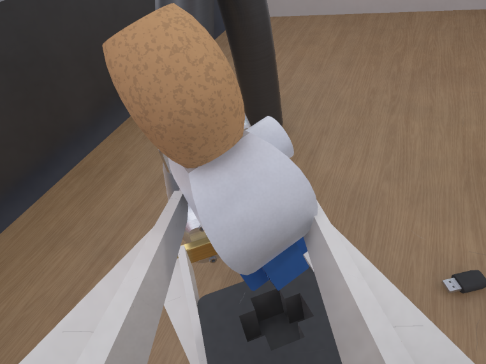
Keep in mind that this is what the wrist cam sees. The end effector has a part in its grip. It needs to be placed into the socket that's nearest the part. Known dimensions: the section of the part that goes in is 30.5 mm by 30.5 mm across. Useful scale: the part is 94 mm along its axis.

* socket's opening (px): (275,316)
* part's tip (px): (276,259)
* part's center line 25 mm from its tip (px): (249,215)
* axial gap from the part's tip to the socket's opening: 30.3 mm
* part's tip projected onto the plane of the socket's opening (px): (287,311)
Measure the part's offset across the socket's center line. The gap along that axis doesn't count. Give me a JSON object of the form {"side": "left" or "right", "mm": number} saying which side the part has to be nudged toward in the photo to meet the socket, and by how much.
{"side": "left", "mm": 5.7}
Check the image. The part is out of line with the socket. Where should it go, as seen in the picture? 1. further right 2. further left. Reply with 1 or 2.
2
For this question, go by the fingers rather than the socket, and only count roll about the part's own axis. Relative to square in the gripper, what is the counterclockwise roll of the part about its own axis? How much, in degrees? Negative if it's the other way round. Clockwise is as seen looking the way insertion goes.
+23
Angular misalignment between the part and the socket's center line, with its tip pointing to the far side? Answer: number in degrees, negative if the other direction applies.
+2
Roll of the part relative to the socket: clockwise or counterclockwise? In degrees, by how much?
counterclockwise, 7°
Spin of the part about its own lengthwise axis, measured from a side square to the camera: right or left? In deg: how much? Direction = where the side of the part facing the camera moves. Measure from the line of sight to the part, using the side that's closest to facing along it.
right, 7°
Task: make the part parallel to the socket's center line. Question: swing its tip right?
no
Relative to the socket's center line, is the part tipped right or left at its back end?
left
